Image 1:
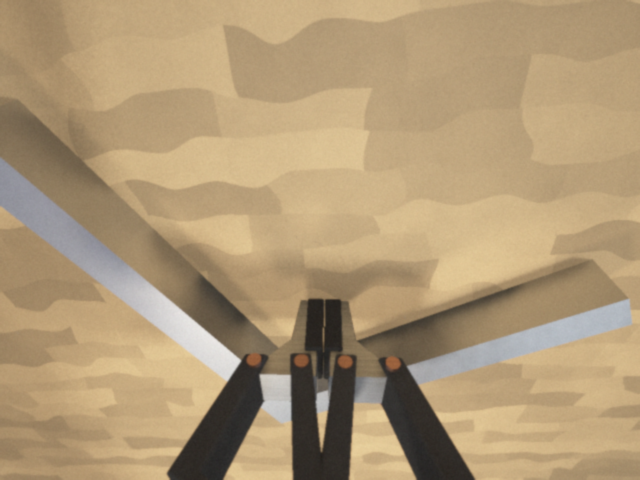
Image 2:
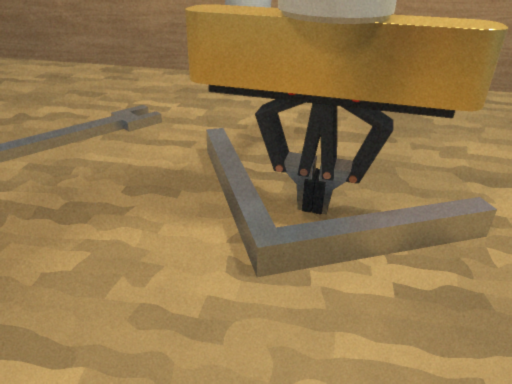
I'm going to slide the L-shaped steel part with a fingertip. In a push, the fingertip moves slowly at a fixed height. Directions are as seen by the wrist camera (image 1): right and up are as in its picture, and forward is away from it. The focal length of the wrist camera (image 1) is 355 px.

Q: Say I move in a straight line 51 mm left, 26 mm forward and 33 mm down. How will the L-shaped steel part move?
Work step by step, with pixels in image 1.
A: The push goes from [324, 314] to [216, 371].
In image 1, it goes mostly left.
The center of mass is at [302, 323].
The push's line passes through the center of mass.
Pushing left, through the center of mass, slides it with almost no turn.
Answer: It slides along with almost no turn.
